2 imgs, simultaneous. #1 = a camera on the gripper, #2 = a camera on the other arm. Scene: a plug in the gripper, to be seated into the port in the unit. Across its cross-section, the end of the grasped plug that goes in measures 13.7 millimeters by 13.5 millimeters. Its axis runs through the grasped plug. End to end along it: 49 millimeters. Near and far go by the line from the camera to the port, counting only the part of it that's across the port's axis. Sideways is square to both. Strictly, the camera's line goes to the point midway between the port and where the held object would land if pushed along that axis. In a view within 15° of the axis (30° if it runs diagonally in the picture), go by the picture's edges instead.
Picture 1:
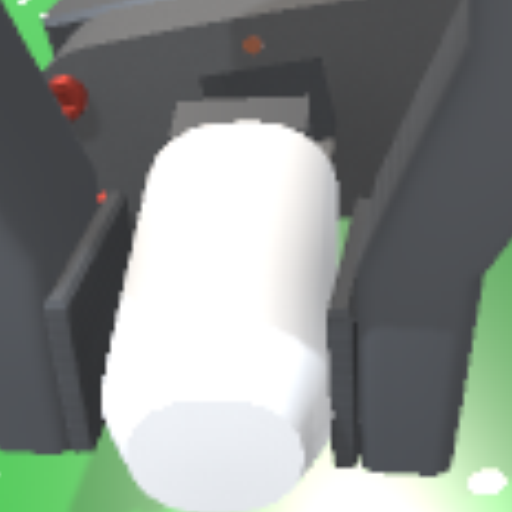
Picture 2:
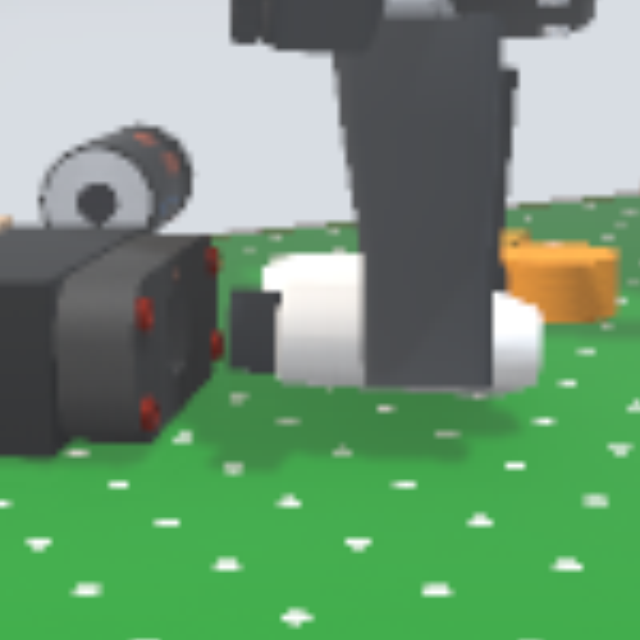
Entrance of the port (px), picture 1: [273, 122]
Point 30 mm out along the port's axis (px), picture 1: [218, 258]
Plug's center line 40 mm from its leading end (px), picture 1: [221, 387]
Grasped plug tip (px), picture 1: [247, 152]
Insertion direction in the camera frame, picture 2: [-0.95, 0.02, 0.30]
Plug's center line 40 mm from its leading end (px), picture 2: [479, 343]
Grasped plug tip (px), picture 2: [230, 328]
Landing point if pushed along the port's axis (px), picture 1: [262, 116]

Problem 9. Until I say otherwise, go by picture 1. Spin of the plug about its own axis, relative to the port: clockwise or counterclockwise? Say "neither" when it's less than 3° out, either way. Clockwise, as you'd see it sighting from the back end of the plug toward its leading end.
Clockwise

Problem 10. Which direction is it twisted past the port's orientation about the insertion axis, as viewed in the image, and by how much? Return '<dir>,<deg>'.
clockwise,11
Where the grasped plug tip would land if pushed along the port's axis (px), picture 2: [176, 327]
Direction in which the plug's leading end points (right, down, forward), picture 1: [-0.04, -0.72, 0.69]
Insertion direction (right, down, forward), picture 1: [0.10, -0.69, 0.72]

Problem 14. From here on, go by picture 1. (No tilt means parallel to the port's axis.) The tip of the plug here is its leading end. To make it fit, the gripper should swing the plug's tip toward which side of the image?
Right
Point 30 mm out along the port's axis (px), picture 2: [358, 335]
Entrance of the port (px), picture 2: [178, 331]

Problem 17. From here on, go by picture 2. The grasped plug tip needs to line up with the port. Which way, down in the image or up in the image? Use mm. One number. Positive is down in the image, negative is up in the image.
0.7
